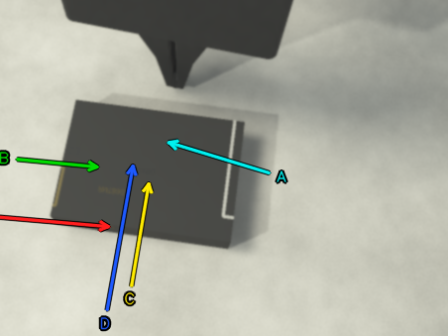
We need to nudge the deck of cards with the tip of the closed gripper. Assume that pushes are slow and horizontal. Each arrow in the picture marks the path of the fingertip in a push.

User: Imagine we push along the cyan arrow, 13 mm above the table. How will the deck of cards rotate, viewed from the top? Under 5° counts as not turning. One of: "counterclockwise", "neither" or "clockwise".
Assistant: counterclockwise
